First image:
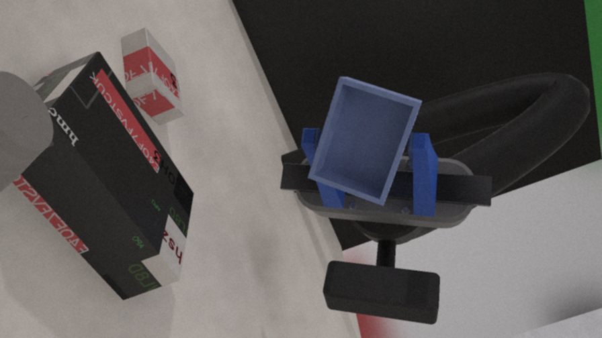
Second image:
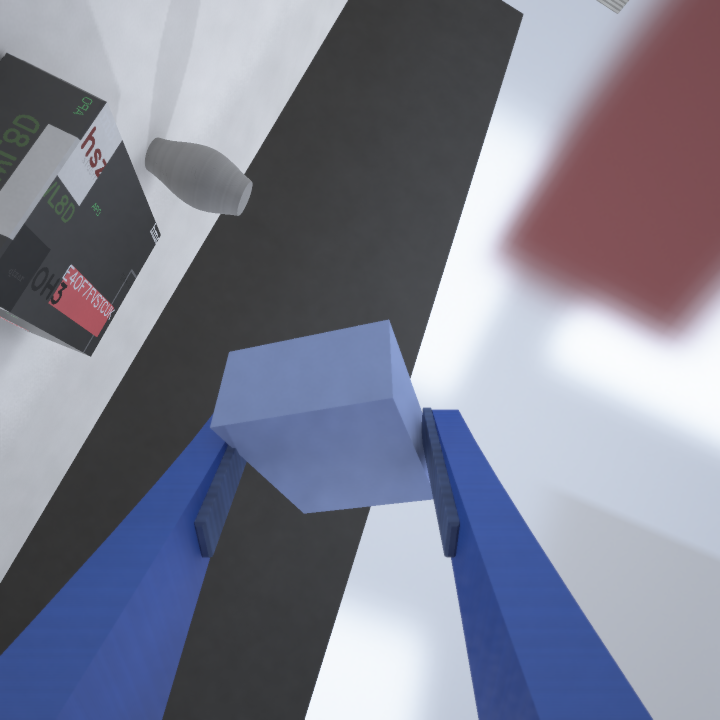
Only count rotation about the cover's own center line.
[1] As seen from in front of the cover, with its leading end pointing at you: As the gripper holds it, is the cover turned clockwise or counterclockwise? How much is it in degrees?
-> clockwise, 16°
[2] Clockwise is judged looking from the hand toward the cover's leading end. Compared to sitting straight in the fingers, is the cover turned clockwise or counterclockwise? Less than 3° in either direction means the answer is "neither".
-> counterclockwise
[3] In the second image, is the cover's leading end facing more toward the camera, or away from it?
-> away
